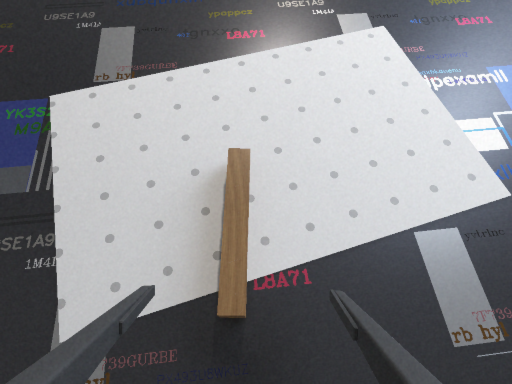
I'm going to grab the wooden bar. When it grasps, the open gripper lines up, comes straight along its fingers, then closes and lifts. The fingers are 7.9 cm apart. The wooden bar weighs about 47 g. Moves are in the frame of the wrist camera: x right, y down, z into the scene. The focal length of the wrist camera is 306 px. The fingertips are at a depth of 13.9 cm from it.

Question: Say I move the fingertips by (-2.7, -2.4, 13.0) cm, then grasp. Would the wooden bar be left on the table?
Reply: No

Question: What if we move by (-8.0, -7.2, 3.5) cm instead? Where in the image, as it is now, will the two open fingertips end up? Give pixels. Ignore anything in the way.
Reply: (33, 143) and (173, 147)

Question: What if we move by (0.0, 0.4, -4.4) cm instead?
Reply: (108, 348) and (363, 354)
